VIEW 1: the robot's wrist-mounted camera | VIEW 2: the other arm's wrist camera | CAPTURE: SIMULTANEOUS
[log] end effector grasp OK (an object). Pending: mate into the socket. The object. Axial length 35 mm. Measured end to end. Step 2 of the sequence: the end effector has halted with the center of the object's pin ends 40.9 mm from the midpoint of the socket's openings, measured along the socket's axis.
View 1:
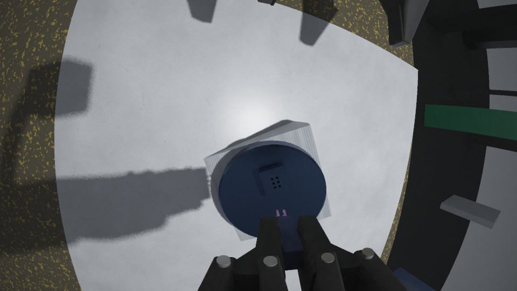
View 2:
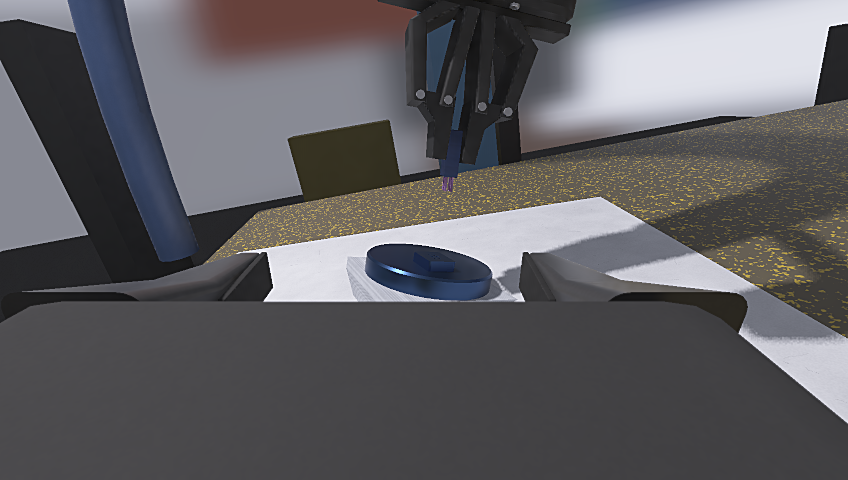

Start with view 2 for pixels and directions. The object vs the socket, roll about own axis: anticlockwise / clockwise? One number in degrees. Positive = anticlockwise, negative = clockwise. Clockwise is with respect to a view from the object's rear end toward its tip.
-18.1
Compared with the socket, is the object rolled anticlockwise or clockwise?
Clockwise
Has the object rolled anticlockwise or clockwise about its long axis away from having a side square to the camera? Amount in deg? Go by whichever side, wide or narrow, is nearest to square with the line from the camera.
Unclear from this view: somewhere between 3.0° clockwise and 32.0° anticlockwise. A closer look or another angle would help.
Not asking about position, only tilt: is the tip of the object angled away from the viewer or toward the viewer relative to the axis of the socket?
Away
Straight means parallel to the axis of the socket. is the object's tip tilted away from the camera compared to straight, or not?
yes
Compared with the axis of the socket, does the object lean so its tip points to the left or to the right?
Right
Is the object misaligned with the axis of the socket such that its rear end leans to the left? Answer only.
Yes
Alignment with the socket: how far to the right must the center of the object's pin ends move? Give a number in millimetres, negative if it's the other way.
-0.6
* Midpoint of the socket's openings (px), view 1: x=275, y=182
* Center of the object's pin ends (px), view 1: x=280, y=216
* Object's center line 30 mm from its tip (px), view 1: x=290, y=253
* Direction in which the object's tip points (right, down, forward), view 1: [-0.07, -0.26, 0.96]
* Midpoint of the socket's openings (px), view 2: x=434, y=256
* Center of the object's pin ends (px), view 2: x=446, y=190
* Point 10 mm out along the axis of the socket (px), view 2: x=437, y=240
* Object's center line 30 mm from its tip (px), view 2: x=452, y=139
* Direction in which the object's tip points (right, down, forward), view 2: [-0.10, 0.97, 0.23]
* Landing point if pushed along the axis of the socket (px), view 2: x=435, y=256
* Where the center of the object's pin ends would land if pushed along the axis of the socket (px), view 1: x=275, y=183
